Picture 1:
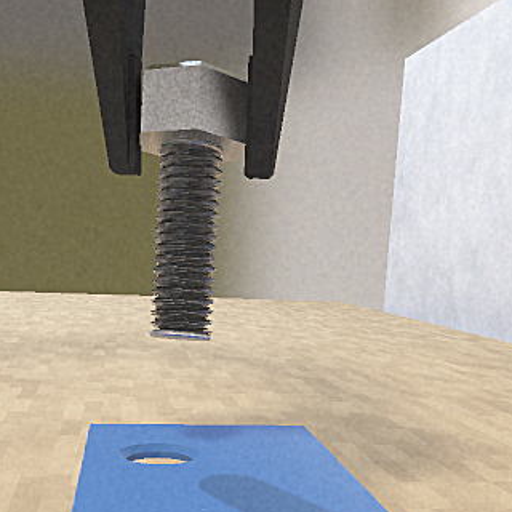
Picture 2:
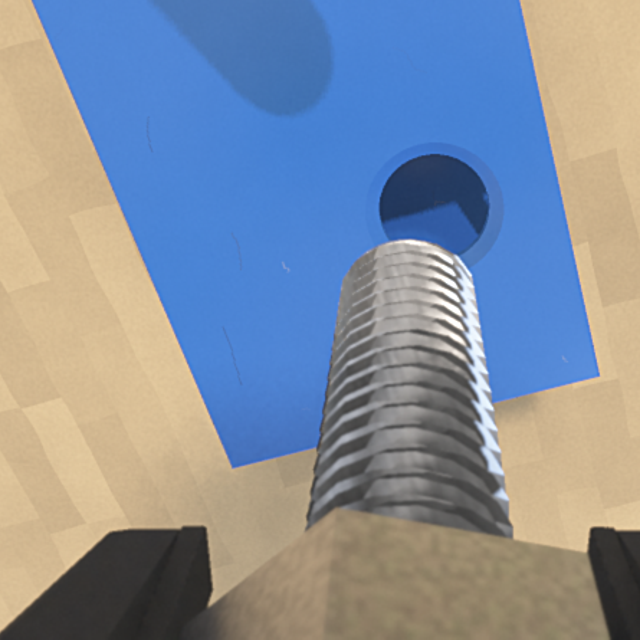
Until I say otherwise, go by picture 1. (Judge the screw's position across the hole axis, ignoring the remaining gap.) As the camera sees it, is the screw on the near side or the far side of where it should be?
the far side

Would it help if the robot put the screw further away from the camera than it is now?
No

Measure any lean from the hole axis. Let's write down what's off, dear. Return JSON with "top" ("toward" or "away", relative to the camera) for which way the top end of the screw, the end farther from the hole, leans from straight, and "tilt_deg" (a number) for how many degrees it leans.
{"top": "away", "tilt_deg": 9}

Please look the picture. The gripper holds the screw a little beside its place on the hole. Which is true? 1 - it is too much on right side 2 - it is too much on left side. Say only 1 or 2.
1

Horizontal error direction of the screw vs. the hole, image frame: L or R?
R

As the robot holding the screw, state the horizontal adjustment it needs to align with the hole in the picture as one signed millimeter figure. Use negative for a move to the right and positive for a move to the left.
+5 mm

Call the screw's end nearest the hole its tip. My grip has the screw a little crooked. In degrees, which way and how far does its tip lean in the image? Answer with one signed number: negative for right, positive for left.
2°

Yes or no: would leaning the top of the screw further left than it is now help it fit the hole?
yes
